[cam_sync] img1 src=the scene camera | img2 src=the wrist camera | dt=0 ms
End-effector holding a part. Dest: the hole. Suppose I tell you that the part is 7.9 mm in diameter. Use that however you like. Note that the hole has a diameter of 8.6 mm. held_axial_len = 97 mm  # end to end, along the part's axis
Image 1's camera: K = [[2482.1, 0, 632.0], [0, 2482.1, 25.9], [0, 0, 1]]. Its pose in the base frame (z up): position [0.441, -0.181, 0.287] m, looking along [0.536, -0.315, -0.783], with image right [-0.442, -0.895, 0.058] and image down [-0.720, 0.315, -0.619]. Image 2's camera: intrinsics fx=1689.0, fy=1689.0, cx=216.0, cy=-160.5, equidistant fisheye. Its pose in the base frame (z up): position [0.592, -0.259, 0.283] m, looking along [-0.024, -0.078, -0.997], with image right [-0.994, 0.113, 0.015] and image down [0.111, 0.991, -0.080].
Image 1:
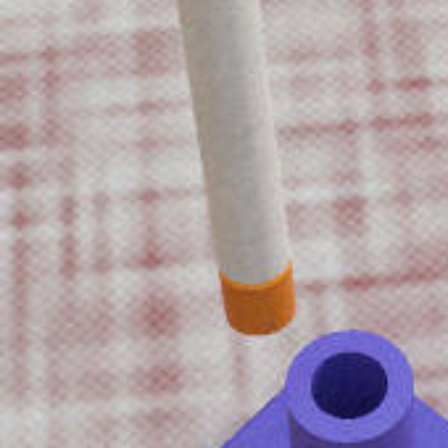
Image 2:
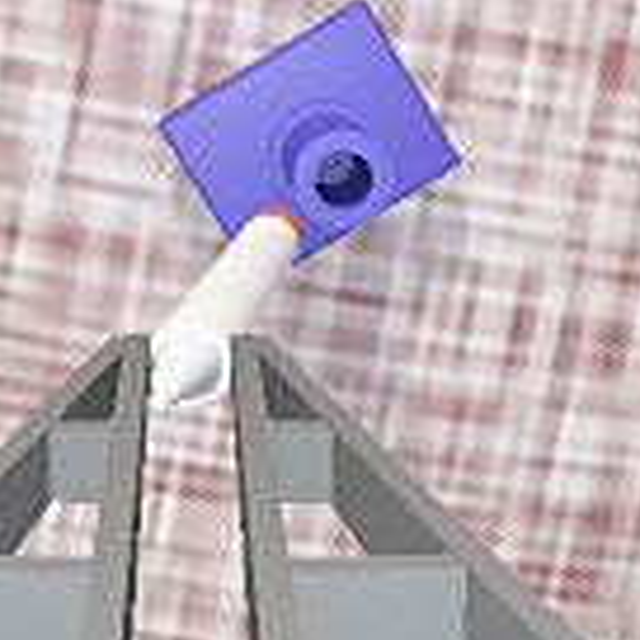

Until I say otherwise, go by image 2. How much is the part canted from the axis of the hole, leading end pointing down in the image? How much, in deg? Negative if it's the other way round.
0

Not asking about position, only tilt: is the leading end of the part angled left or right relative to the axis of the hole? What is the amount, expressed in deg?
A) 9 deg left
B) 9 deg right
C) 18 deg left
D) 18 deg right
B

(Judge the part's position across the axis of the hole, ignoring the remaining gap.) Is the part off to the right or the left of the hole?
It's off to the left.

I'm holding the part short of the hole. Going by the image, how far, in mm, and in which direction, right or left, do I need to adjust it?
9.8 mm, right

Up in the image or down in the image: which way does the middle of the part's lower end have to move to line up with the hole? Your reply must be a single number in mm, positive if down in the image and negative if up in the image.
-7.3
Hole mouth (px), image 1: (349, 385)
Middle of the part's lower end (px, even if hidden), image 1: (261, 314)
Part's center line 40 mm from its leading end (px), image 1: (225, 57)
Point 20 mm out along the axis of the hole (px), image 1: (343, 288)
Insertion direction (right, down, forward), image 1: [-0.06, 0.62, 0.78]
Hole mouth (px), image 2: (343, 180)
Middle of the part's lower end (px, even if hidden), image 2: (275, 234)
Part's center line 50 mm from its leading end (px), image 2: (231, 300)
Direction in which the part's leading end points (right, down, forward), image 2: [0.13, 0.08, 0.99]
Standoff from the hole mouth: 3.4 mm
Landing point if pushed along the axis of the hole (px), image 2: (274, 231)
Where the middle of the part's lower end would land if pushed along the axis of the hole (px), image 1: (263, 330)

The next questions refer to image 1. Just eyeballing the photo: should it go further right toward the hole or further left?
It should go further right.
